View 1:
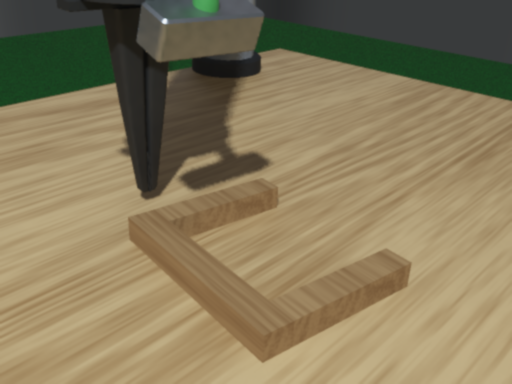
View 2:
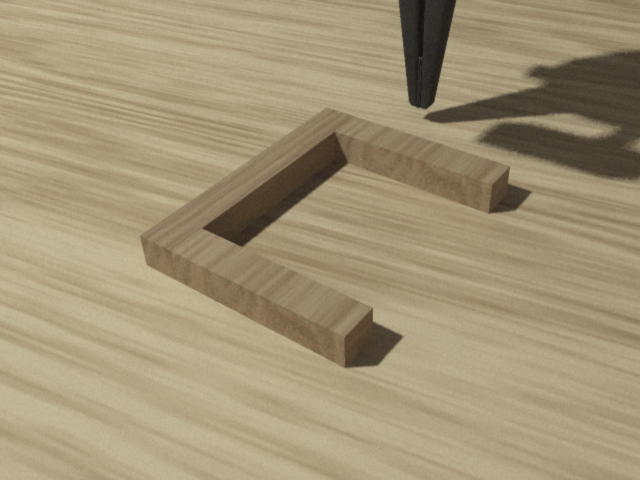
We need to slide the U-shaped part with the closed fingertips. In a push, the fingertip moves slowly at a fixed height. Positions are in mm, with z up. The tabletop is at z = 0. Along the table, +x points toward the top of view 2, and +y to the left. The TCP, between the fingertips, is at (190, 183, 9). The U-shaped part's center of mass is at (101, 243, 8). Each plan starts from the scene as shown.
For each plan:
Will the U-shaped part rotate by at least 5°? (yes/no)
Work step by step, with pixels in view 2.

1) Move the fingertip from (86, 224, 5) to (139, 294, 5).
Center of mass: (309, 204)
Path: (354, 227) to (208, 168)
The line of the push goes through the center of mass.
That leaves almost no lever to turn it.
Answer: no

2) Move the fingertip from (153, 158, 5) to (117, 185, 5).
Center of mass: (309, 204)
Path: (477, 144) to (432, 186)
Looking along the push, its line passes 37 mm left of the center of mass.
Pushing on the left turns it clockwise.
Answer: yes

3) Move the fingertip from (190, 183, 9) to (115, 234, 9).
Center of mass: (309, 204)
Path: (421, 105) to (330, 184)
The line of the push goes through the center of mass.
That leaves almost no lever to turn it.
Answer: no
